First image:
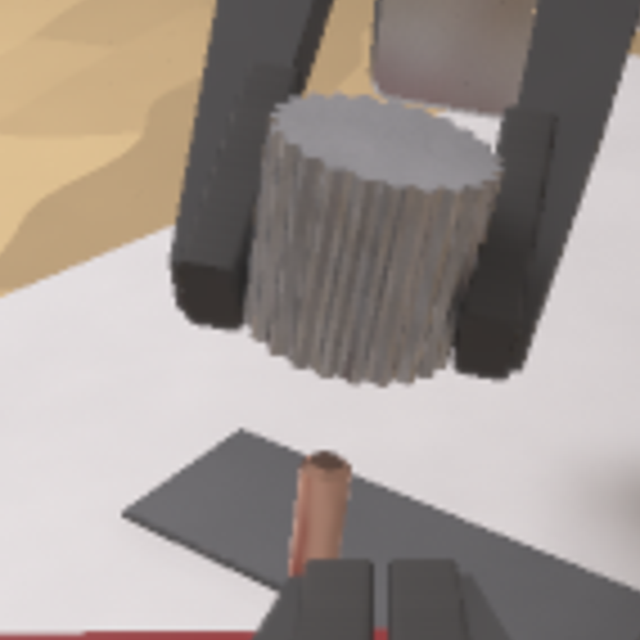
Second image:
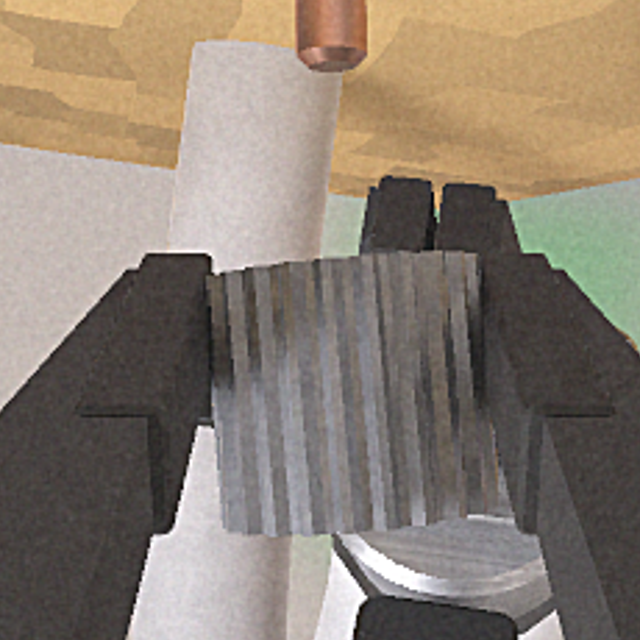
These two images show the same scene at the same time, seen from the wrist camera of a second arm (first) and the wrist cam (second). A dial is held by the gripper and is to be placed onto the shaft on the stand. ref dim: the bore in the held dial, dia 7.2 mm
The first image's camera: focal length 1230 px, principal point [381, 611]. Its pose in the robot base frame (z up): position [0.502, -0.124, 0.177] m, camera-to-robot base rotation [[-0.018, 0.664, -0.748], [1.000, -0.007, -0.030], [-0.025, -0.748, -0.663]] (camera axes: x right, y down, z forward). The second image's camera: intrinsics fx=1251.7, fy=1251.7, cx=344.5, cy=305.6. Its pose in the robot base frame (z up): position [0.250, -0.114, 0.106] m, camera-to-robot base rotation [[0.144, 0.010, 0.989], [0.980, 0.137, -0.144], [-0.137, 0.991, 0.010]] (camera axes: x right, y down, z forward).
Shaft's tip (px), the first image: [327, 460]
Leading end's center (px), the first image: [347, 328]
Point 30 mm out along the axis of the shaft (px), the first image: [355, 244]
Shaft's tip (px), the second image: [331, 66]
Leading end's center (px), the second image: [339, 268]
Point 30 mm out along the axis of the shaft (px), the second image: [338, 380]
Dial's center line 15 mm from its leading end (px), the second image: [353, 425]
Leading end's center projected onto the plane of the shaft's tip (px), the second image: [335, 67]
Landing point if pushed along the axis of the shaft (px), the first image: [330, 461]
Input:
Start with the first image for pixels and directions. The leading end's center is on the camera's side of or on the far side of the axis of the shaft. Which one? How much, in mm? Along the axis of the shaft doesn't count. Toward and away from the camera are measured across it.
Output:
0 mm
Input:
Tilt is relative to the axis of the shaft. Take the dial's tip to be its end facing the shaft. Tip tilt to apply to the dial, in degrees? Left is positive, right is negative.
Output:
-4°
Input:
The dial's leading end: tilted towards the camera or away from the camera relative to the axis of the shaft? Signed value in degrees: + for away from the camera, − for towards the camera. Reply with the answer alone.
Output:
0
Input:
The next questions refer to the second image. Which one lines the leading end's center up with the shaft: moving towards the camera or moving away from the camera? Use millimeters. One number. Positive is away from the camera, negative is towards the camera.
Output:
0
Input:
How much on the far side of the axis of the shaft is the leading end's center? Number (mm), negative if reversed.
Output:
0
